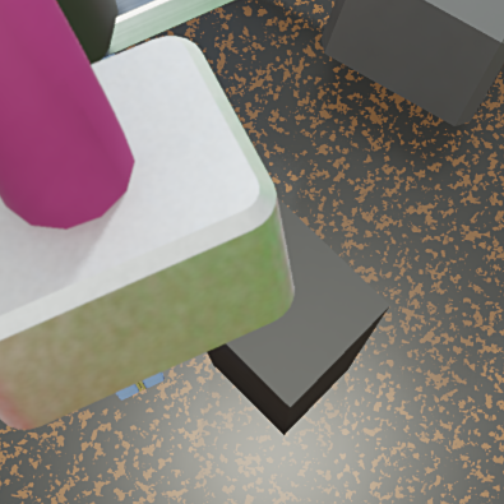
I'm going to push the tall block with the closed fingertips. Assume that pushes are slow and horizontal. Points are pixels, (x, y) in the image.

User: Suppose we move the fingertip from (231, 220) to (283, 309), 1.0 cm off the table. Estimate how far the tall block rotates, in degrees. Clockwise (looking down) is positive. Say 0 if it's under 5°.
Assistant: 17

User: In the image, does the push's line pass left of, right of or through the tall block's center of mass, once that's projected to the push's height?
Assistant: Right of it
